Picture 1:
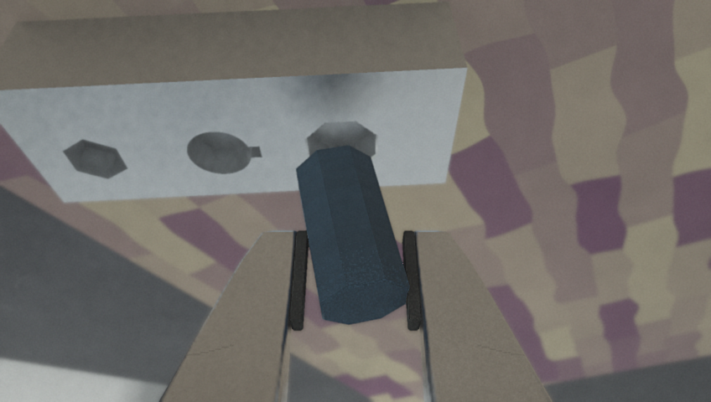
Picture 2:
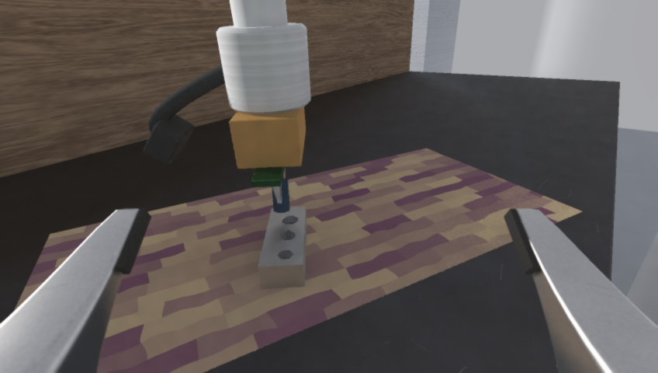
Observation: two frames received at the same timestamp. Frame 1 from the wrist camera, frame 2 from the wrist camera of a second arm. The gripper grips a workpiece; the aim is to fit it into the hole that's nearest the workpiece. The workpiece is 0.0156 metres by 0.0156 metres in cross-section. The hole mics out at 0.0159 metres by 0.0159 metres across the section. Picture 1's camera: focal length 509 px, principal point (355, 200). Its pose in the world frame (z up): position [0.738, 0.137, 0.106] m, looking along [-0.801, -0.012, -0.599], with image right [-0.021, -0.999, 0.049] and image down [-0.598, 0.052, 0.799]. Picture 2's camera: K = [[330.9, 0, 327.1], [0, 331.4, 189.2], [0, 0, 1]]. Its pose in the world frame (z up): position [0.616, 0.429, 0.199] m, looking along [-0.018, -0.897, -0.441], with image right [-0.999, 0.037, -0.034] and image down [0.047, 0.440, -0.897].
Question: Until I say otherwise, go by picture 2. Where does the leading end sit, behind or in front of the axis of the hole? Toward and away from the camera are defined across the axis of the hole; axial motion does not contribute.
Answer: In front

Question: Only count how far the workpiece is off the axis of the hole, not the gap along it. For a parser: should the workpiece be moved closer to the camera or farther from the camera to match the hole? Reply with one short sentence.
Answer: It should be moved farther from the camera.

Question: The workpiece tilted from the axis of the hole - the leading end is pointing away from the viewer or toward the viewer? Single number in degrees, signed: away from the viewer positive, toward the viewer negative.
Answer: -9

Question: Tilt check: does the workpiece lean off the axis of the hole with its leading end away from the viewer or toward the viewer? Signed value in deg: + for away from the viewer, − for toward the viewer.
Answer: -9

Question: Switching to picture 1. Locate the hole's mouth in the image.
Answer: (342, 147)

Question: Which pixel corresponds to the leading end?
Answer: (333, 171)

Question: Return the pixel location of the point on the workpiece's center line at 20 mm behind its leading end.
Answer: (353, 251)

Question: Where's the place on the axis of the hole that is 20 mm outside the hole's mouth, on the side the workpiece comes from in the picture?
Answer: (345, 217)

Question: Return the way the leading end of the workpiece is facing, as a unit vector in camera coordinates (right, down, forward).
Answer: [-0.20, -0.79, 0.58]

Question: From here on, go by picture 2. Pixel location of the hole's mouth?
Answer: (289, 219)

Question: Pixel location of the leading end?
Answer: (281, 210)

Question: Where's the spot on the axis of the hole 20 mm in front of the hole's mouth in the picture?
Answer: (288, 202)

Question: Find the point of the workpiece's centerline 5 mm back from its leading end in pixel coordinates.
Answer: (281, 205)

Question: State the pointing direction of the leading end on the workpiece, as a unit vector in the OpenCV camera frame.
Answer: [0.03, 0.95, 0.30]

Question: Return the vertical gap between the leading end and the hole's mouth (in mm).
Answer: 12.8

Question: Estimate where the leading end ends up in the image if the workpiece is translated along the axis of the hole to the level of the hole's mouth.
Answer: (283, 221)

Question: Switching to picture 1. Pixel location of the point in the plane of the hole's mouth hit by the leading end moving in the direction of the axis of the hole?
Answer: (332, 127)

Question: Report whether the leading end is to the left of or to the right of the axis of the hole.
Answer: Left

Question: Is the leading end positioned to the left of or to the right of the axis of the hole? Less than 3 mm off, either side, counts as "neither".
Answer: neither

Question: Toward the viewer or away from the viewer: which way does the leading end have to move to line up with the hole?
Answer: Away

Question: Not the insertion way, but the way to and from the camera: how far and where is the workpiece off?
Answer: 6.7 mm too close to the camera
